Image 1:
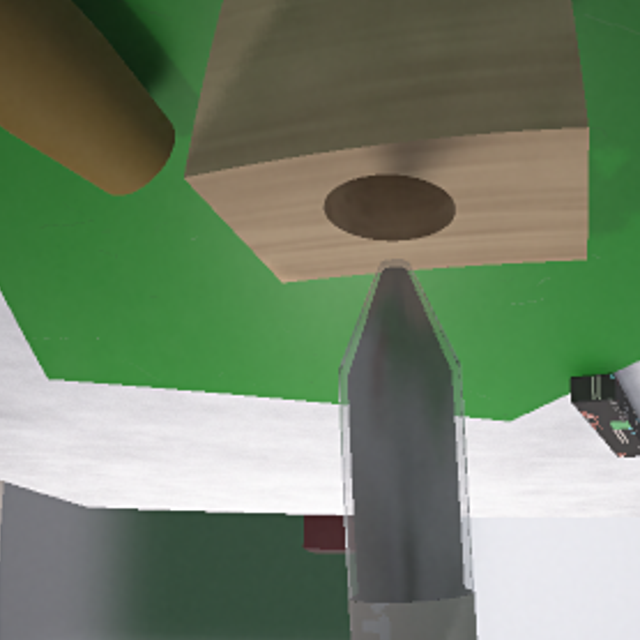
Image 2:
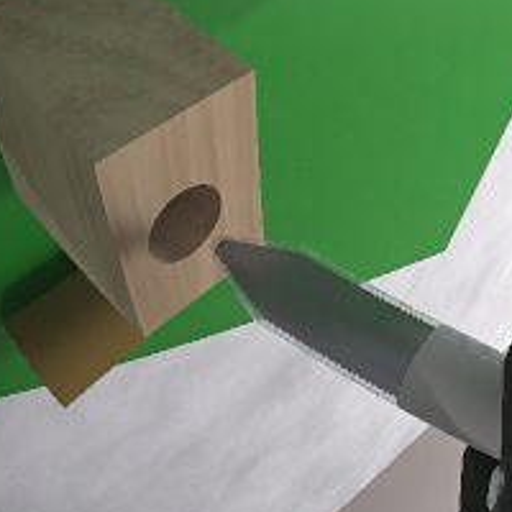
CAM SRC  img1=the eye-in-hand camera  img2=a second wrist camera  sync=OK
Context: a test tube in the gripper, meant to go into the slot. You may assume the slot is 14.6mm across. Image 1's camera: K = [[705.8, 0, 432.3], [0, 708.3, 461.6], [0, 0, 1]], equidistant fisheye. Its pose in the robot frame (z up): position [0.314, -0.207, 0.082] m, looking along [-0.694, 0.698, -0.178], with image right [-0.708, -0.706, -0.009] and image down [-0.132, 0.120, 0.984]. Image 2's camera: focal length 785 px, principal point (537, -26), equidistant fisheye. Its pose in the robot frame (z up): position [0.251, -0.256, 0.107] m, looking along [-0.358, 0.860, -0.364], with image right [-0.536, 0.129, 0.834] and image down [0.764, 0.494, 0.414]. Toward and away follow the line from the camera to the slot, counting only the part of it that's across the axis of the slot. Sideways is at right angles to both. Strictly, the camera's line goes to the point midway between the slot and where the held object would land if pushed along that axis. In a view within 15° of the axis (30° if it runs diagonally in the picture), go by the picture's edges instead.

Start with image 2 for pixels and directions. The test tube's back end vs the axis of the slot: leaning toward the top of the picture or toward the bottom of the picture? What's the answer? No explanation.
Up
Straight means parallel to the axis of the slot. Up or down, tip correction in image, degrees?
Up 7.1°
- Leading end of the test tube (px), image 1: (394, 264)
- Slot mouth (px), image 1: (389, 210)
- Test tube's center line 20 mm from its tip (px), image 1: (403, 449)
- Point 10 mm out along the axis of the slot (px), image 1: (386, 292)
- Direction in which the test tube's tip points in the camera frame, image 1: [-0.06, -1.00, 0.07]
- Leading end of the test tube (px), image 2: (217, 244)
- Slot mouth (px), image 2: (185, 224)
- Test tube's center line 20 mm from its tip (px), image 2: (328, 313)
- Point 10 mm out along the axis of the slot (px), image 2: (230, 264)
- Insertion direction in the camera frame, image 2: [-0.83, -0.41, 0.36]
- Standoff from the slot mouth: 0.0063 m
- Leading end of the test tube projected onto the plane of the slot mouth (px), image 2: (190, 219)
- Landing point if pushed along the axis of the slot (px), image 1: (396, 214)
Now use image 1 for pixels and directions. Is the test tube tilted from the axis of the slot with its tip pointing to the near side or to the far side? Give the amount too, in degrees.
5.8° to the near side
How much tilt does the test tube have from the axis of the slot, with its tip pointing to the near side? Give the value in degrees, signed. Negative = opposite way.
5.8
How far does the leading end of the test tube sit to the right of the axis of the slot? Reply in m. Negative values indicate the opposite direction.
0.0007
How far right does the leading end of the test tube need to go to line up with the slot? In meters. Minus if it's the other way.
-0.0007
